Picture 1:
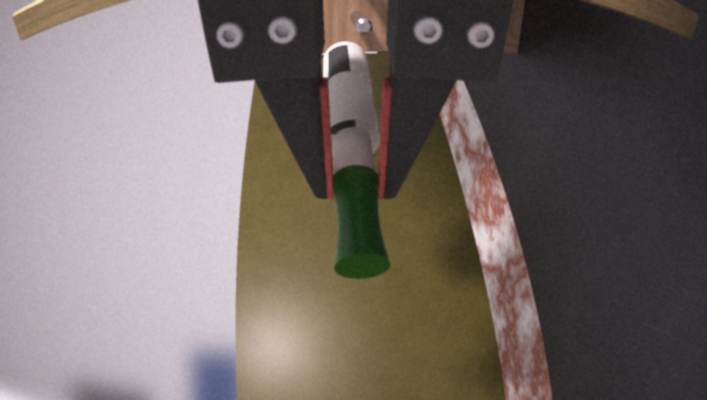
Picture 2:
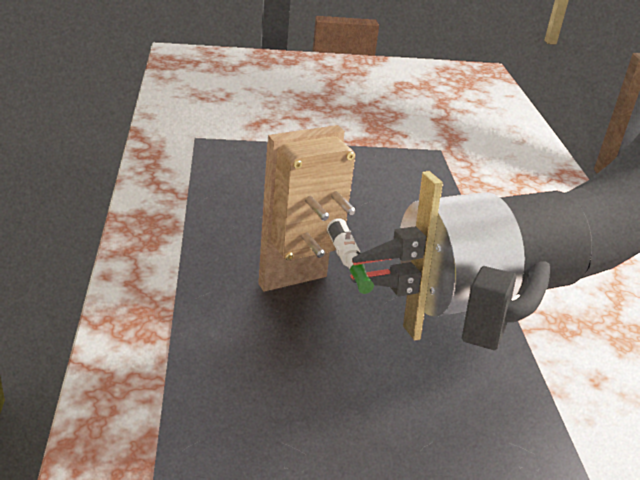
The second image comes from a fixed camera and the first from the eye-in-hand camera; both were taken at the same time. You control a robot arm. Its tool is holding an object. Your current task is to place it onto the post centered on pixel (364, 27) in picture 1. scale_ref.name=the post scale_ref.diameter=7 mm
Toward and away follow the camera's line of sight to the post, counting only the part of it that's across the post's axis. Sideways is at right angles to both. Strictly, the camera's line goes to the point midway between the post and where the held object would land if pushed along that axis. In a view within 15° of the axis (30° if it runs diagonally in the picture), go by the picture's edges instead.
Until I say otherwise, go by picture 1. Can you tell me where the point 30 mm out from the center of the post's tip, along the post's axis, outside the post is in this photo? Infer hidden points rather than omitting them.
(375, 42)

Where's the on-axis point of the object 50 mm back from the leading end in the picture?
(354, 166)

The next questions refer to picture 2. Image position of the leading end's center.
(336, 227)

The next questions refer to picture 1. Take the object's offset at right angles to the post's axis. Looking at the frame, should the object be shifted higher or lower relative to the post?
Higher

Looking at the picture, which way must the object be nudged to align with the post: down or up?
Up

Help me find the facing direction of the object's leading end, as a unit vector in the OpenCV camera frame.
[-0.06, -0.79, 0.61]

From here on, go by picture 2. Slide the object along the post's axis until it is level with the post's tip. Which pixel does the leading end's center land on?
(319, 208)

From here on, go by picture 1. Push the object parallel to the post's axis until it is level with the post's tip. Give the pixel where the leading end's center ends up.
(340, 43)

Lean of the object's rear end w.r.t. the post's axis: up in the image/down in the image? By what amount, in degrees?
down, 14.0°

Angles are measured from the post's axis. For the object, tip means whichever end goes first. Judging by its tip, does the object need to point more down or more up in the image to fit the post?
down

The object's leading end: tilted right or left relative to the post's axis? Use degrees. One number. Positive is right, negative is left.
1.8

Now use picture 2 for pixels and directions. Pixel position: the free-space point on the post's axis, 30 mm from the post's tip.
(344, 238)

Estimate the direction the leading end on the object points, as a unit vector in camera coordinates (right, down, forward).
[-0.24, -0.53, 0.81]

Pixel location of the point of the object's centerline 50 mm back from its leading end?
(355, 265)

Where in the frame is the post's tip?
(325, 217)

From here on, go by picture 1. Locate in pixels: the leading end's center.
(345, 60)

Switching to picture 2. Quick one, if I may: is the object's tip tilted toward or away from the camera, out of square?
Away
